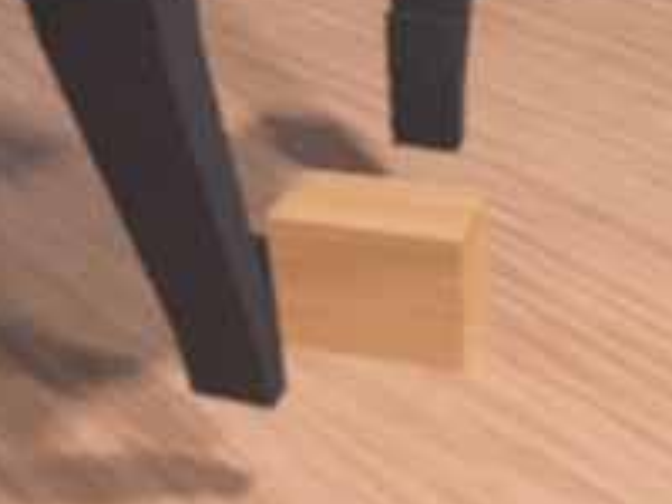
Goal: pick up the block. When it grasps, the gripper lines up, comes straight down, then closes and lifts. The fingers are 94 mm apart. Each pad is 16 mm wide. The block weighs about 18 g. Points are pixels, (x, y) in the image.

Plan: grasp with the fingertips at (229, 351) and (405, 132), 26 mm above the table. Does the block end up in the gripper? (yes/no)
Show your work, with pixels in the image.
Way in: clear.
The fingers overlap it by 7 mm from their tips.
Width at the pads: 21 mm
Once gripped, the pads press on it head-on.
Weight: about 18 g
Center of mass: (382, 270), 11 mm horizontally from the middle of where it's gripped
The pads can hold that.
Answer: yes
